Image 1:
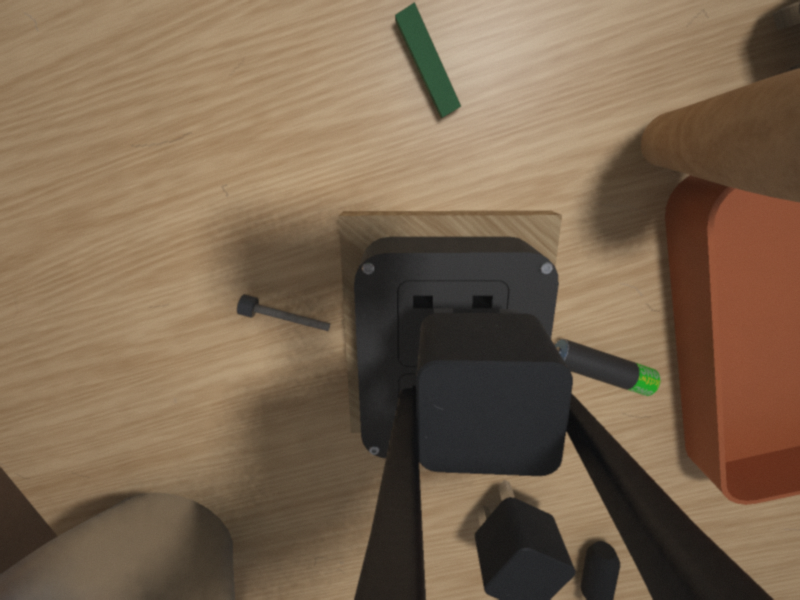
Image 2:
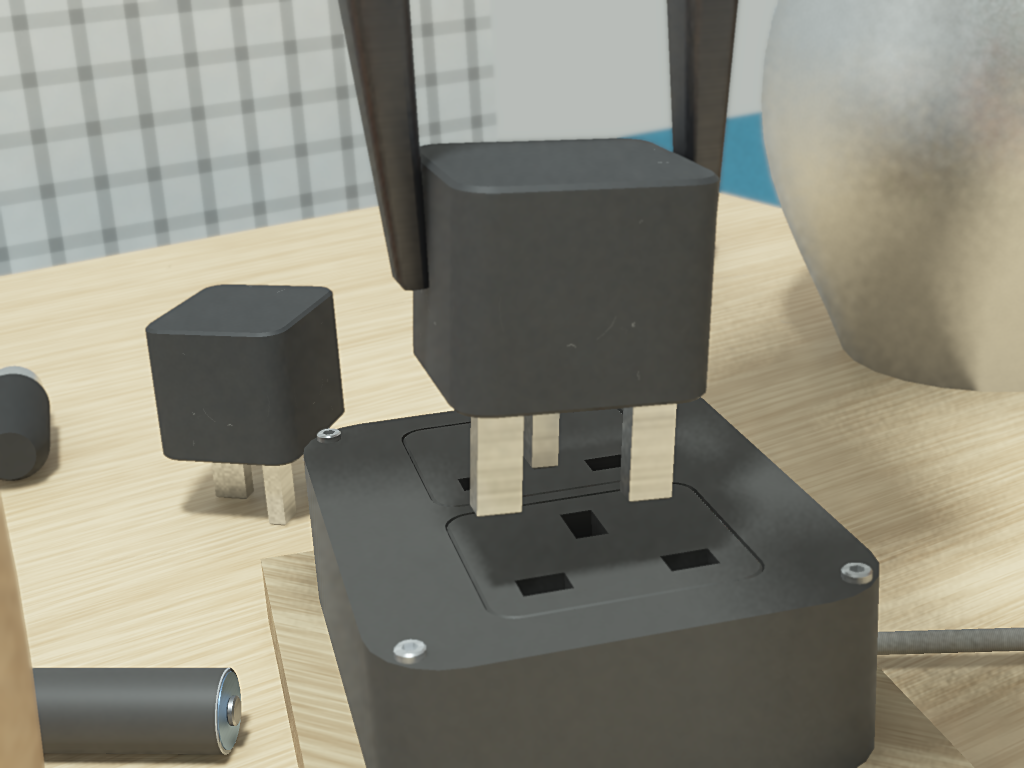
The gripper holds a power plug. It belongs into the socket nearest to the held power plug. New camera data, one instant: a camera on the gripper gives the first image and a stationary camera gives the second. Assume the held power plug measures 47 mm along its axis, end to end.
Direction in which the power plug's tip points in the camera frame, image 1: [0.08, -0.35, 0.93]
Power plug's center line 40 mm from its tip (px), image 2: x=559, y=209
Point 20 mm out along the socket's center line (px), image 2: x=593, y=420
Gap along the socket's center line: 11.9 mm
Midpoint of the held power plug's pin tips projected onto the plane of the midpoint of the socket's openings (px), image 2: x=555, y=551
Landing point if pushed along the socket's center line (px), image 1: x=469, y=324
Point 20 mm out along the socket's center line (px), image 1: x=458, y=349
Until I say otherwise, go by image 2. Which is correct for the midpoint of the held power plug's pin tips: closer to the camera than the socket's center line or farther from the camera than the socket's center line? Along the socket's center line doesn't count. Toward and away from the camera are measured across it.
Closer
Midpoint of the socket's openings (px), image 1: x=451, y=325
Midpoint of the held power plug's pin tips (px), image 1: x=474, y=338
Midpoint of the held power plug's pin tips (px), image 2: x=551, y=478
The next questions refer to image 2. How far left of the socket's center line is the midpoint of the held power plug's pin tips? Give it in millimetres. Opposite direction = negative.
+6.4
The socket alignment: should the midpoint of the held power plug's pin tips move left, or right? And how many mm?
Right, 6.4 mm
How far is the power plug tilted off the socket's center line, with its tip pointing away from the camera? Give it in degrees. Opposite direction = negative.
-1
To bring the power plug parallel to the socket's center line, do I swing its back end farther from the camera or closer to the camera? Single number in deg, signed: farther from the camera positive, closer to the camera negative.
-1
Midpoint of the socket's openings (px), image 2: x=598, y=544
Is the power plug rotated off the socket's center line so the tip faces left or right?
Left
